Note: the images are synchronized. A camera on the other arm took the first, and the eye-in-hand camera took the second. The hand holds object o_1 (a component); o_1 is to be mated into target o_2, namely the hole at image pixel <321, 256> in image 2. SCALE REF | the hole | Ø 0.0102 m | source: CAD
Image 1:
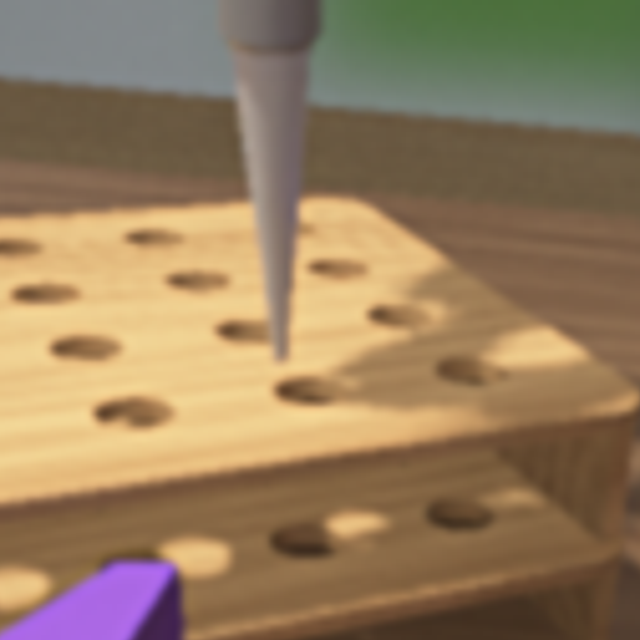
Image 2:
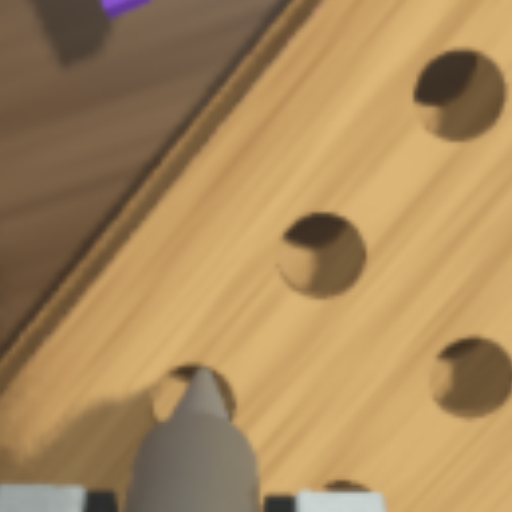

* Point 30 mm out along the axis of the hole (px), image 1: (128, 175)
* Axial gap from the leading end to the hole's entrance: 5.8 mm
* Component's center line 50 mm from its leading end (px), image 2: (193, 499)
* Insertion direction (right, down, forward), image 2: [0.01, -0.38, 0.93]

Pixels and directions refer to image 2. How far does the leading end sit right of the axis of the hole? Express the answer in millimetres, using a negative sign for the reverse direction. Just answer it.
-14.9

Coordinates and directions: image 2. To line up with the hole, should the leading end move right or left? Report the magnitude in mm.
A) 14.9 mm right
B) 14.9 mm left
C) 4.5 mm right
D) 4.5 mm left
A
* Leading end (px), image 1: (280, 360)
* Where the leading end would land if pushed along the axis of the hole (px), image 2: (203, 358)

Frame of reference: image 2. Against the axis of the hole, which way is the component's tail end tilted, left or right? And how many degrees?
0 degrees
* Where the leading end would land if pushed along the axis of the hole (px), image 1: (280, 403)
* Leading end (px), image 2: (203, 375)
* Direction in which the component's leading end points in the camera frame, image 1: [-0.04, 0.86, 0.51]

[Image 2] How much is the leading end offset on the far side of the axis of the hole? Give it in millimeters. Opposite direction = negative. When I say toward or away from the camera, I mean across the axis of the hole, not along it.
10.8

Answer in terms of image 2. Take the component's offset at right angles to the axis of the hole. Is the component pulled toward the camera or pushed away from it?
pushed
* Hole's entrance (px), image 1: (134, 412)
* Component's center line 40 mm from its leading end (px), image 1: (271, 46)

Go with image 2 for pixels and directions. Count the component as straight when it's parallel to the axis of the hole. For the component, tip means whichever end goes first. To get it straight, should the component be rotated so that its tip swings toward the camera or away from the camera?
Toward the camera

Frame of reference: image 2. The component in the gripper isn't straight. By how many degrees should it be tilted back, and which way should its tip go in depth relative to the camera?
7°, tip toward the camera
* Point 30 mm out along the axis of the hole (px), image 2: (340, 334)
